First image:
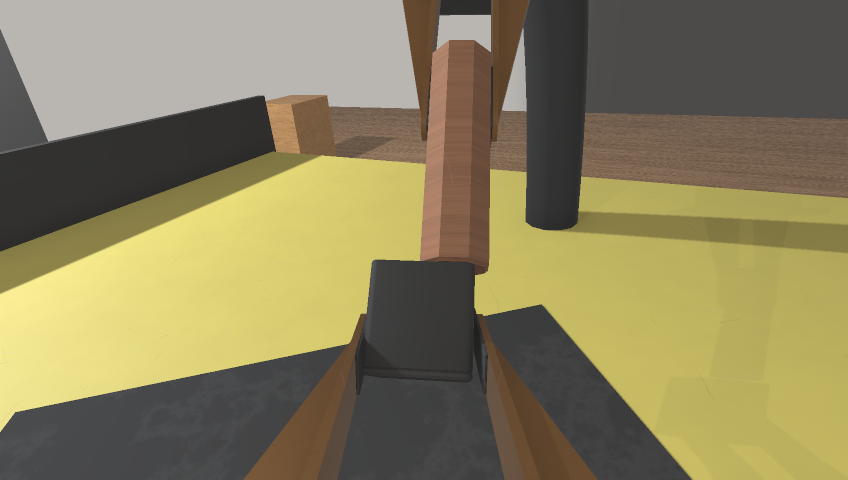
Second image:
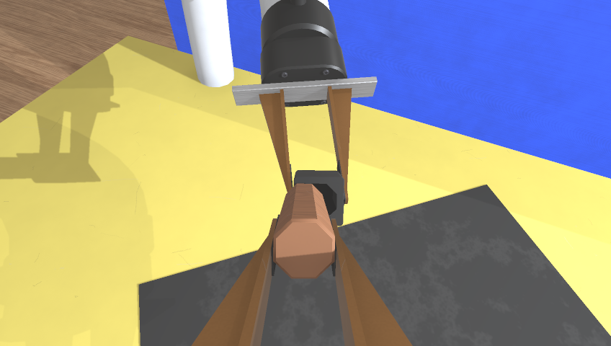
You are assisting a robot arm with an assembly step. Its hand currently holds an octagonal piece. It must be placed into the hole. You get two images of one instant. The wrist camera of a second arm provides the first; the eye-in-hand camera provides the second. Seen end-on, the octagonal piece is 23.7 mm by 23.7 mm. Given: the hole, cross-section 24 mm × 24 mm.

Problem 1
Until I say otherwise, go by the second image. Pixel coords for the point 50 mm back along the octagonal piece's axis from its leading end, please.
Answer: (304, 221)
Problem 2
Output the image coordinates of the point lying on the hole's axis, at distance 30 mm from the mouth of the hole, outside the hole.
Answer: (320, 212)
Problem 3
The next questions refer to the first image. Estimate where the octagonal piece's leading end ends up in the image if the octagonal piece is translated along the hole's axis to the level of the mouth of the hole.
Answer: (454, 274)
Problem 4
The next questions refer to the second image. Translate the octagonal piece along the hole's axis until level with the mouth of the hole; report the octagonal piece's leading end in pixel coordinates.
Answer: (304, 200)
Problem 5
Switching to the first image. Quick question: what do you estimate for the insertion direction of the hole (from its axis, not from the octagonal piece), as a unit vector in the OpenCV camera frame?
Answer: [-0.06, 0.94, -0.33]
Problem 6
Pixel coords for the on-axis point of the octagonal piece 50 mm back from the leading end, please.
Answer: (458, 143)
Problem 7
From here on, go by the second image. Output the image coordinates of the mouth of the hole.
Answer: (318, 201)
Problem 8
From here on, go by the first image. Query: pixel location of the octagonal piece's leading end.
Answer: (454, 269)
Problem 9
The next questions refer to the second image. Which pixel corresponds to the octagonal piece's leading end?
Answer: (304, 201)
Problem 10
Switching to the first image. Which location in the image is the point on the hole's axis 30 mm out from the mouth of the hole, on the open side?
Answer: (431, 195)
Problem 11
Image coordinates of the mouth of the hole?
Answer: (426, 273)
